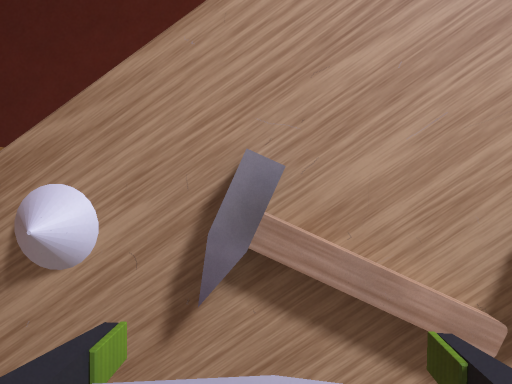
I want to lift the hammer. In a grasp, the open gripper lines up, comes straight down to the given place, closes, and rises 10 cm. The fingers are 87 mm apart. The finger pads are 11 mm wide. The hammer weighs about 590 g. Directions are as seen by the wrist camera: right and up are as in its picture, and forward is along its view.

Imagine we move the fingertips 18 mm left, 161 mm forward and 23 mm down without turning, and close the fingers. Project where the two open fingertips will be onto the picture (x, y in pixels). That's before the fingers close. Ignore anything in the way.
(175, 288) and (300, 291)

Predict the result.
It swings in the fingers, since they grip too far from its center of mass.

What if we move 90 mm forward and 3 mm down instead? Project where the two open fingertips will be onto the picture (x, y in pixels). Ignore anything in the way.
(182, 281) and (351, 286)
